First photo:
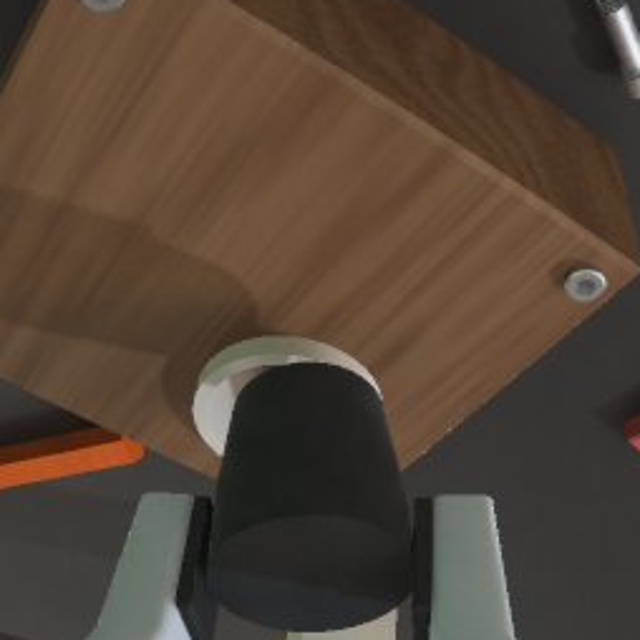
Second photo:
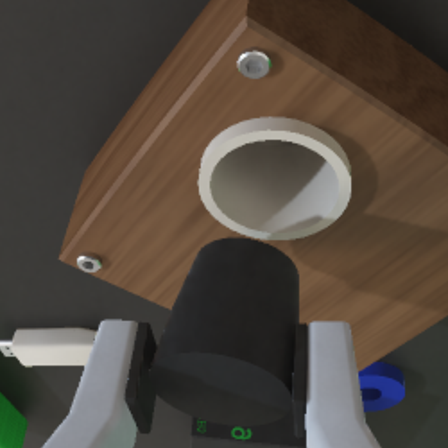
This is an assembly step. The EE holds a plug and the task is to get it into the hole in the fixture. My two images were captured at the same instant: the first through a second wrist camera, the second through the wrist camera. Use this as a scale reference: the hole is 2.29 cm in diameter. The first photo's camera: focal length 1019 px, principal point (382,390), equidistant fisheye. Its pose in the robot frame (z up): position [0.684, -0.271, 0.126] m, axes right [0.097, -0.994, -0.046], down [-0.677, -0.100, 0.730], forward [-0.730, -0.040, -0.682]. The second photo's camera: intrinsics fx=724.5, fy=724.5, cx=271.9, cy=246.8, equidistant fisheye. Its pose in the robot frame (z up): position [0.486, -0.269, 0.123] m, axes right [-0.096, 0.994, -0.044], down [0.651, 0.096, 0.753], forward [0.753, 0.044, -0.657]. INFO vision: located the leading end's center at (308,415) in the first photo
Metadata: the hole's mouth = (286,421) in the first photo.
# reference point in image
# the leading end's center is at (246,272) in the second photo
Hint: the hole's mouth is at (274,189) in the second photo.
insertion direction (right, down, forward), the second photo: [0.04, -0.75, 0.66]
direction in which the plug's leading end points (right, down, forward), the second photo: [0.15, -0.75, 0.64]
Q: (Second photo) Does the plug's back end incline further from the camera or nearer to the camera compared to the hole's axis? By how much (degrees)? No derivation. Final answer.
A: further, 1°
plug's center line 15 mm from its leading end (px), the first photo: (310,509)
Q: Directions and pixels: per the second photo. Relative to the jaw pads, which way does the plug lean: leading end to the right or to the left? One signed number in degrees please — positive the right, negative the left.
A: 6
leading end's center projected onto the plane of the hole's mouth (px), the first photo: (314,363)
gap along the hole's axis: 9.3 mm
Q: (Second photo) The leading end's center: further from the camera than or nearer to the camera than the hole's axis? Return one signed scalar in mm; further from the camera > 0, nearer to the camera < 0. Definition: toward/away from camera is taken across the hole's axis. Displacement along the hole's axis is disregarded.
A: 12.2
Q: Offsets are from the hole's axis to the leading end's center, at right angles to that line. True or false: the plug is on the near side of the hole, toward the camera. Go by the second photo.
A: False
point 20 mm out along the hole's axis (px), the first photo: (270,537)
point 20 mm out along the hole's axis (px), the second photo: (269,278)
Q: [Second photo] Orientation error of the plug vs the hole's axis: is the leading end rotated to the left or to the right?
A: right
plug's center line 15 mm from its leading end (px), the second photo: (230,342)
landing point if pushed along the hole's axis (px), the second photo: (249,234)
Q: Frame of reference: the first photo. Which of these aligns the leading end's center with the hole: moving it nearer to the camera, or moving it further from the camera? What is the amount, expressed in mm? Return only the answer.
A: further, 12.5 mm
